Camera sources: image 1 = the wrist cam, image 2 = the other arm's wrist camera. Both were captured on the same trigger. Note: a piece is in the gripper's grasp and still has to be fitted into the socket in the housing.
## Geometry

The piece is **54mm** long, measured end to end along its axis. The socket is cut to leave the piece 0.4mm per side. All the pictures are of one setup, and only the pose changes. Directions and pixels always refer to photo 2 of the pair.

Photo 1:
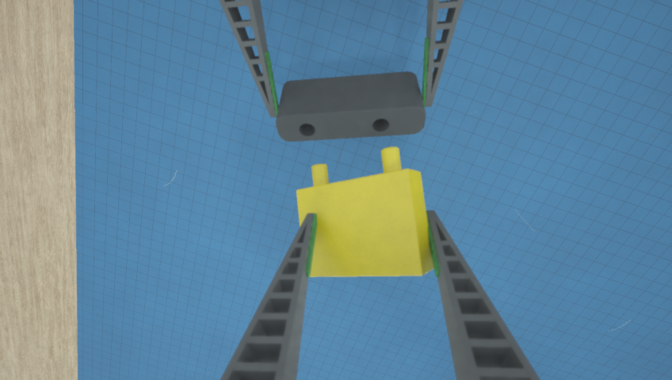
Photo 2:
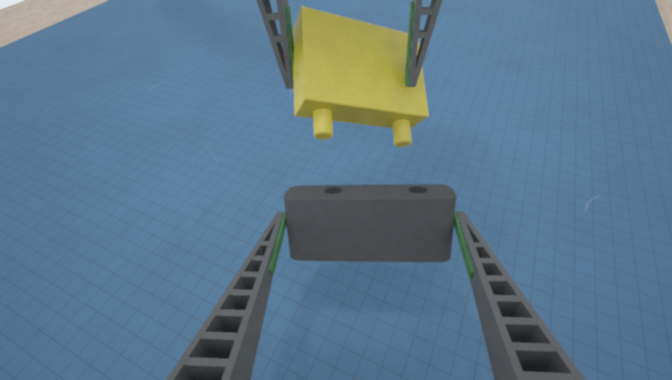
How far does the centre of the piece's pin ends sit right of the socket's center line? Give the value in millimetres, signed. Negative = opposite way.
-4.0
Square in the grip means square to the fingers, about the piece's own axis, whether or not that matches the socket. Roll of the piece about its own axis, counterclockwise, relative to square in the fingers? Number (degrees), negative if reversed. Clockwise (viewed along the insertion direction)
27
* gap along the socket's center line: 23.2 mm

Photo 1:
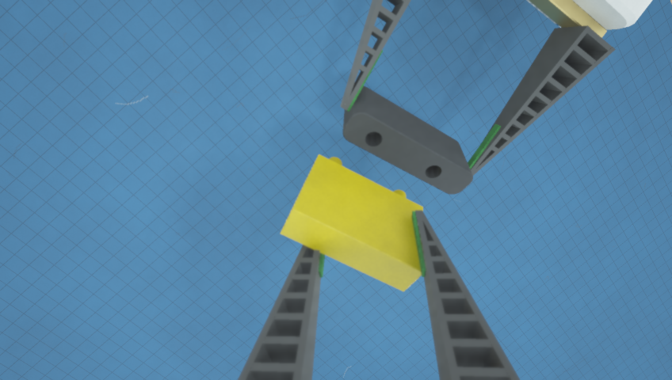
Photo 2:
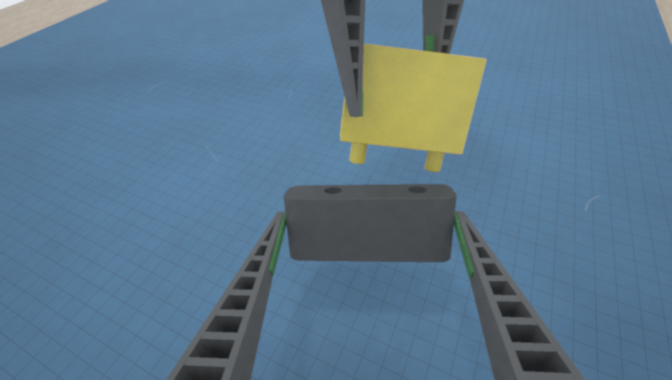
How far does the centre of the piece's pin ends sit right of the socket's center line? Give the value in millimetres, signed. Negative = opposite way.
9.2
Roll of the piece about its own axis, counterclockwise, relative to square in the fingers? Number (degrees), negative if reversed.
-30
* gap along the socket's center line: 5.4 mm

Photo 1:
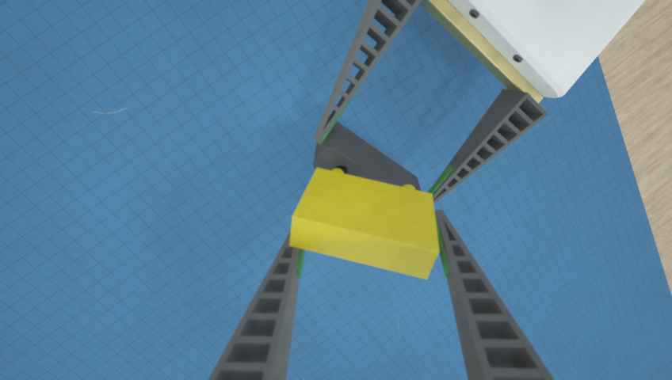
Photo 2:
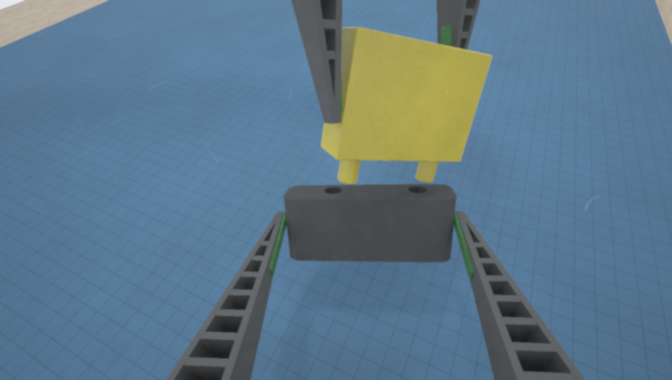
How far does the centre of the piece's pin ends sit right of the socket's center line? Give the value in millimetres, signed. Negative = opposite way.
5.5
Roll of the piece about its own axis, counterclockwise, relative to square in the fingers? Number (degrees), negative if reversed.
-13
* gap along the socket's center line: 7.8 mm
